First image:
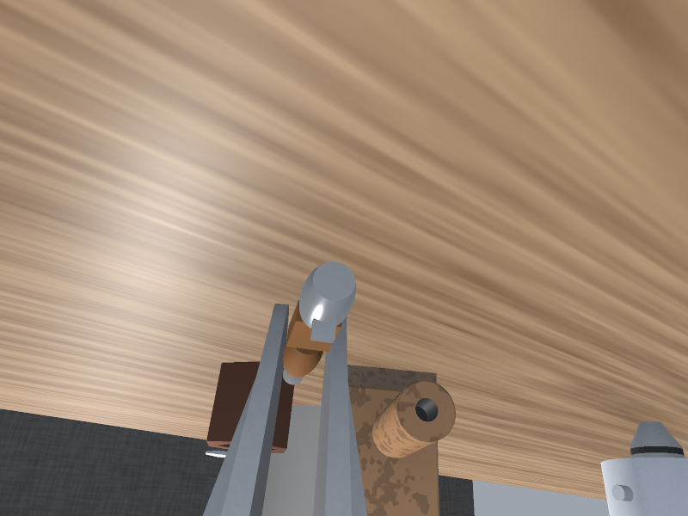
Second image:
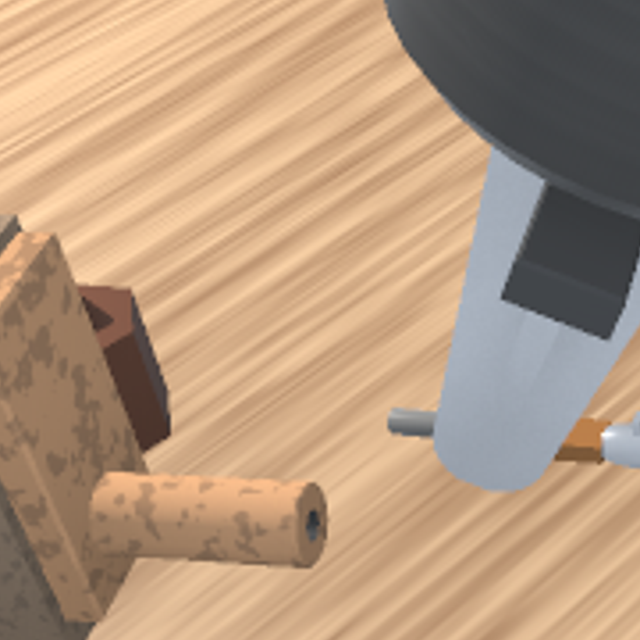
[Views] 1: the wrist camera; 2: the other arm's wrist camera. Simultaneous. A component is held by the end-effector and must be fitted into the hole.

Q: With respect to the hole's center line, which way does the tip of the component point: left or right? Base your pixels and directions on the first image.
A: Left
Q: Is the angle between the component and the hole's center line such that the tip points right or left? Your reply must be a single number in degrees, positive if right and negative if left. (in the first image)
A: -5
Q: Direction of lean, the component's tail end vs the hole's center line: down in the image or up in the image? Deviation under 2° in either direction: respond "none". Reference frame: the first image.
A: none
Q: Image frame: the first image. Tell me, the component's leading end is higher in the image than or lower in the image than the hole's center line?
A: Higher
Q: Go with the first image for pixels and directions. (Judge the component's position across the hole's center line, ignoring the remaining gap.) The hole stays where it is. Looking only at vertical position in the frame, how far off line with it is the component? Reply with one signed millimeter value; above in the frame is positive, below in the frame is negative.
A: +5.7 mm
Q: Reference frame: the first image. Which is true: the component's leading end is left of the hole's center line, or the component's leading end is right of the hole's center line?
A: Left
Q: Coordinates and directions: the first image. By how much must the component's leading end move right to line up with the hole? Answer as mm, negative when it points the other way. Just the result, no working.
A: 27.5
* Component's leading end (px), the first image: [293, 374]
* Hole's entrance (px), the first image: [426, 409]
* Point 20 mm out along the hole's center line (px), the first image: [457, 387]
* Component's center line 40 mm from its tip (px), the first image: [326, 298]
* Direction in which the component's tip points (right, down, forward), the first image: [-0.20, 0.45, 0.87]
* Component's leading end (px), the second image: [392, 420]
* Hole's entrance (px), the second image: [312, 525]
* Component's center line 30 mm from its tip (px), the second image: [576, 439]
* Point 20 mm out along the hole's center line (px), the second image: [446, 533]
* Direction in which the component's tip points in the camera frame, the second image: [-0.92, -0.11, 0.37]
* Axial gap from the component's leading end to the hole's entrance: 3.2 mm
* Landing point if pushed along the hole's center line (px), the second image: [373, 420]
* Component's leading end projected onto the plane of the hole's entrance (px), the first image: [292, 378]
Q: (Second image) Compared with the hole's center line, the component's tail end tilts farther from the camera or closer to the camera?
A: Closer
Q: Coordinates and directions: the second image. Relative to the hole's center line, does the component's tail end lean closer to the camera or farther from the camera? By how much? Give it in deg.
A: Closer, 4°
